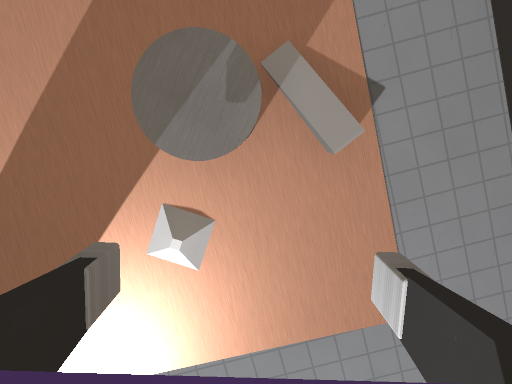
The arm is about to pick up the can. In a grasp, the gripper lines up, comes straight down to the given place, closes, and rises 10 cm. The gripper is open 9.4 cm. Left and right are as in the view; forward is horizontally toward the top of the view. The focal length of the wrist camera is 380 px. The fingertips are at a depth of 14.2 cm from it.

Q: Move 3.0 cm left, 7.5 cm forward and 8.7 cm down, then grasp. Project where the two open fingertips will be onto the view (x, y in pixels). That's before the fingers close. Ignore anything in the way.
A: (112, 87) and (278, 93)

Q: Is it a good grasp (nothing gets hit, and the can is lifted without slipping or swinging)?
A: Yes

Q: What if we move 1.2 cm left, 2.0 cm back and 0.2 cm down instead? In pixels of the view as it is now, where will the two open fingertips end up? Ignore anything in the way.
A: (94, 316) and (338, 323)

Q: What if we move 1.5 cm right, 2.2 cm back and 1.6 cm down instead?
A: (171, 304) and (393, 311)

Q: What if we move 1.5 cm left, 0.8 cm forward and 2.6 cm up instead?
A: (40, 271) and (352, 282)
